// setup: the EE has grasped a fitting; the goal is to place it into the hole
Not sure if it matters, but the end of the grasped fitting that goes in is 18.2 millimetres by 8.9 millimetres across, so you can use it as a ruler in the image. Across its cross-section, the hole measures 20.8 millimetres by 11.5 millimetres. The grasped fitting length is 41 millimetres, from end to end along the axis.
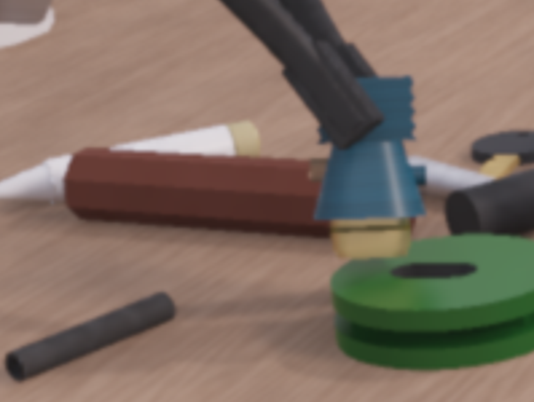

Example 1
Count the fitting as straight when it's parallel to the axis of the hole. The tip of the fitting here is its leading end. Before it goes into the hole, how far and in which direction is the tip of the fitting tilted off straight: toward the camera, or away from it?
14° toward the camera
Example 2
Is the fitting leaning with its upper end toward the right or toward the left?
Its upper end is leaning toward the right.
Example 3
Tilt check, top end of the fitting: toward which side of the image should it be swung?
Left
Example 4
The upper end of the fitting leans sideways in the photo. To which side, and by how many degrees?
Right, 3°
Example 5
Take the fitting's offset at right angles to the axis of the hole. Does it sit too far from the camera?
Yes.
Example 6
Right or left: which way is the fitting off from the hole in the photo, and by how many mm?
Left, 14 mm
